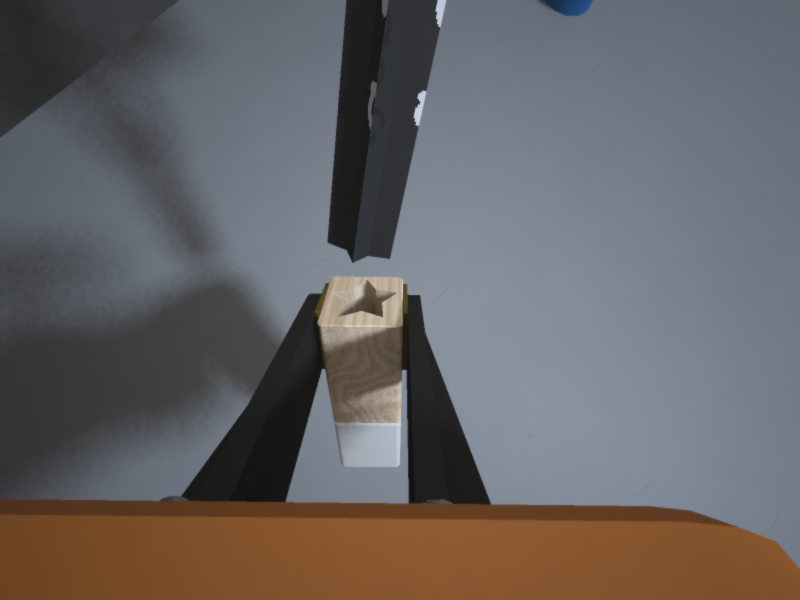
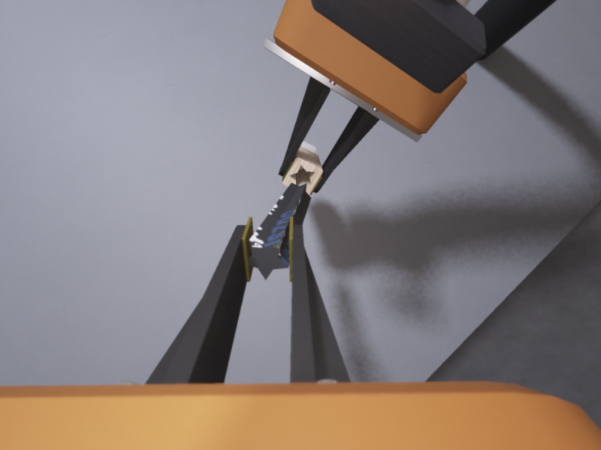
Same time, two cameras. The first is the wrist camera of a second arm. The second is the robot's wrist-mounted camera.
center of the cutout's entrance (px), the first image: [363, 298]
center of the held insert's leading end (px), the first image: [361, 245]
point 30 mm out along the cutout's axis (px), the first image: [358, 211]
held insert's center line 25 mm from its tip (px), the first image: [372, 168]
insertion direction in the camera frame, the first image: [-0.01, 0.80, 0.60]
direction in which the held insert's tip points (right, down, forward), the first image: [-0.20, 0.76, 0.62]
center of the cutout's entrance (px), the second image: [302, 177]
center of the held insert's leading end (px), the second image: [299, 193]
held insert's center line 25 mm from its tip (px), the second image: [294, 202]
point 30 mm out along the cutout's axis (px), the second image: [303, 191]
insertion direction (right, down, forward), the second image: [-0.02, -0.49, 0.87]
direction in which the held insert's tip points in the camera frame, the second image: [0.13, -0.37, 0.92]
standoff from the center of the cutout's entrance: 14.9 mm
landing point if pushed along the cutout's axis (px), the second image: [298, 186]
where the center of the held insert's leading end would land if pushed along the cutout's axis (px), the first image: [363, 284]

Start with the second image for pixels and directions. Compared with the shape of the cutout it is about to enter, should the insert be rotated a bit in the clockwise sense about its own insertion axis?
Yes

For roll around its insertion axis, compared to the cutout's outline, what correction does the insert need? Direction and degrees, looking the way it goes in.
Clockwise 27°

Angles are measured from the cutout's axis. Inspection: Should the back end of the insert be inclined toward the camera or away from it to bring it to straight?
The back end should be inclined 8° away from the camera.

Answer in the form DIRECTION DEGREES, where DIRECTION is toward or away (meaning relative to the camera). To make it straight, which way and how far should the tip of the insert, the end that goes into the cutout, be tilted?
toward 8

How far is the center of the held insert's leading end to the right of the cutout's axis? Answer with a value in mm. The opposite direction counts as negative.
-3.7

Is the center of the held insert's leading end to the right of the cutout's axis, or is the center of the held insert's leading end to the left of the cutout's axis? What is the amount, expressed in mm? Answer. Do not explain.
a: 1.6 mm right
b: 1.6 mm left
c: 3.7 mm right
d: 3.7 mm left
d

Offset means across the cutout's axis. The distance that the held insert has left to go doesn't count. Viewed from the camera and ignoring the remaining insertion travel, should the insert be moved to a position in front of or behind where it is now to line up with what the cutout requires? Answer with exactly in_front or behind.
in_front

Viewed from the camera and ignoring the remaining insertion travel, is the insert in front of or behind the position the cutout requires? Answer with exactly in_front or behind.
behind

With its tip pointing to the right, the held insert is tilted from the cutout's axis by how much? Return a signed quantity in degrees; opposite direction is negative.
8
